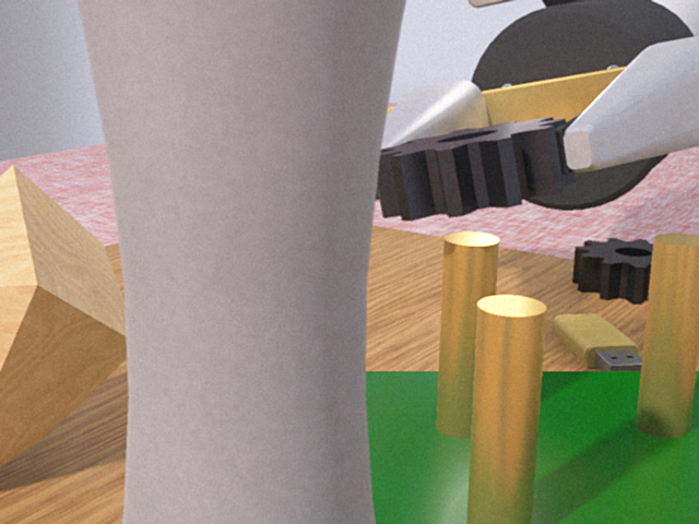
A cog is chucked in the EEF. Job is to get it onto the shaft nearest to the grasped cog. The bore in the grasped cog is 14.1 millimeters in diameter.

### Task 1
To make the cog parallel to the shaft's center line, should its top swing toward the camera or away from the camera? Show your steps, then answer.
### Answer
If it were straight, the cog would be seen about 78° from end-on
It's seen about 82° from end-on
Its top leans 82 - 78 = 4° away from the camera, so its bottom points toward the camera
=> toward

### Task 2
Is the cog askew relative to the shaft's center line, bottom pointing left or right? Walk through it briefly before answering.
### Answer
Bottom at (477,198)
10 mm back along its center line: (470,155)
If it were straight, that would be at (479,155)
The difference has a component of 9.4 px left
At about 4.41 px/mm, that's 9.4 / 4.41 = 2.1 mm
Its top leans asin(2.1 / 10) = 12° that way, so its bottom points right
=> right

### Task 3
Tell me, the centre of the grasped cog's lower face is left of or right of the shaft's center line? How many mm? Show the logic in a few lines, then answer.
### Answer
Bottom at (477,198), shaft at (471,238)
Gap along the axis ≈ 9.9 mm
Pushed straight on, it lands at (475,239)
Its miss has a component of 4.2 px right
Scale that way ≈ 4.31 px/mm
Offset = 4.2 / 4.31 = 1.0 mm
=> 1.0 mm right
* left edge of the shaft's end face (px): (444,237)
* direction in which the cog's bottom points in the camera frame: [0.19, 0.96, 0.18]
